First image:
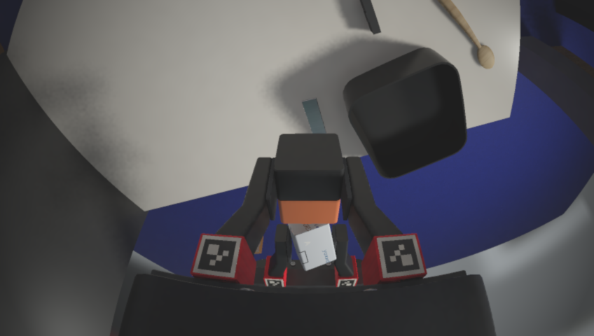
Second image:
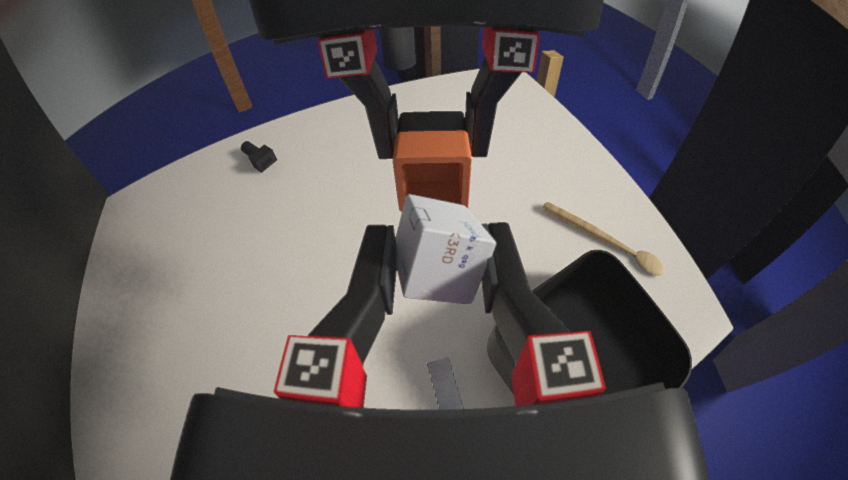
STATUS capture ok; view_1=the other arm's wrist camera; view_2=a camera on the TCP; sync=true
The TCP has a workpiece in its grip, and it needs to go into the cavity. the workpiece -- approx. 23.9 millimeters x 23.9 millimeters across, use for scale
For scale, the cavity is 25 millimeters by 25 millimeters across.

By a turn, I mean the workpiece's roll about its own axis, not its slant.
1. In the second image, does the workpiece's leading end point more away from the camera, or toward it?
Away

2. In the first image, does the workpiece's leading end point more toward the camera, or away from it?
Toward

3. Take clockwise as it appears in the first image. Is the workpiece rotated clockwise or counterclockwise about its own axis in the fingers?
Counterclockwise

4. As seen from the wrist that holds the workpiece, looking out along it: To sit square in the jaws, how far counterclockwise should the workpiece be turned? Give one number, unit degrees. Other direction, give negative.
17.4
